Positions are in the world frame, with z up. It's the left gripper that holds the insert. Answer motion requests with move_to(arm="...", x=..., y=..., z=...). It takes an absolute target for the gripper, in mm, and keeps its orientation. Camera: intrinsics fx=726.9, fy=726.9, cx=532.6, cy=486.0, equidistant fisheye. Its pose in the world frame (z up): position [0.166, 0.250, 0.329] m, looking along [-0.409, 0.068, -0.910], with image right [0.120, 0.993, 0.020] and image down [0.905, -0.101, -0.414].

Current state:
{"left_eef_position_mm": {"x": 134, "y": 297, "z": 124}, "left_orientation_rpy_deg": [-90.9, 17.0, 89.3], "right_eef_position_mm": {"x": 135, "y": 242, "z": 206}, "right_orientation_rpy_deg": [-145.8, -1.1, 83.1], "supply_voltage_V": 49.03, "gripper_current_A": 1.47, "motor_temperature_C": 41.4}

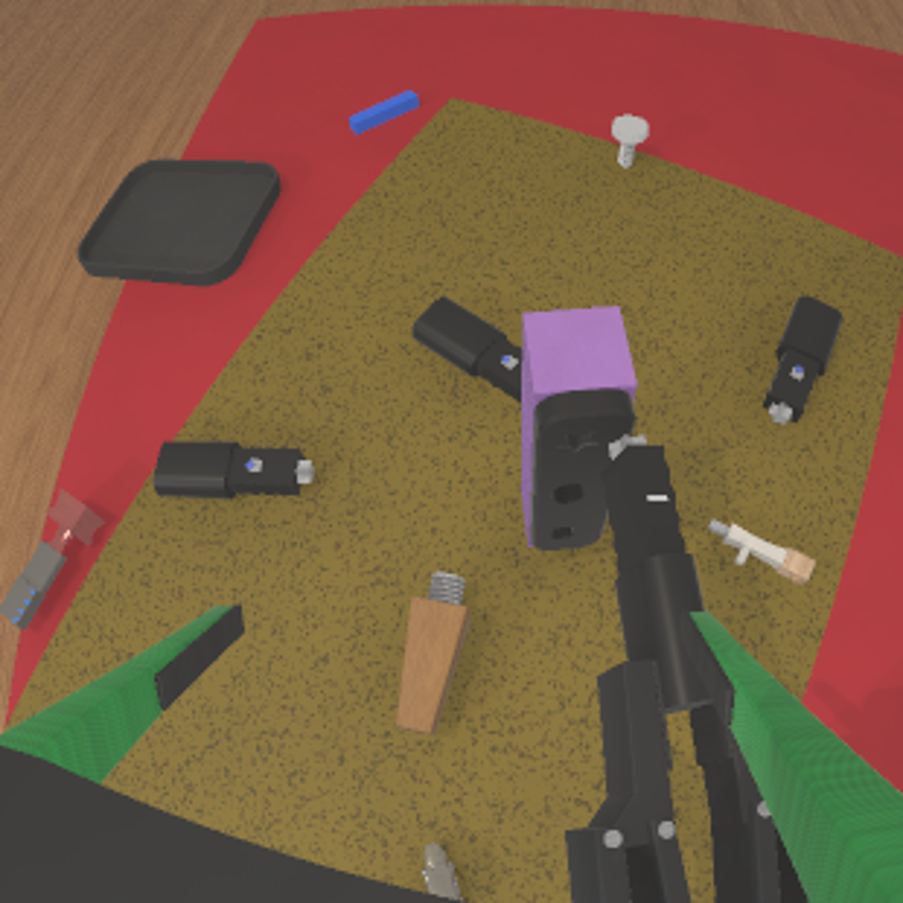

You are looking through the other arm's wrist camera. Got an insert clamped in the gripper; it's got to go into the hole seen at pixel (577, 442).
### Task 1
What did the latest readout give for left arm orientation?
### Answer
[-90.9, 17.0, 89.3]
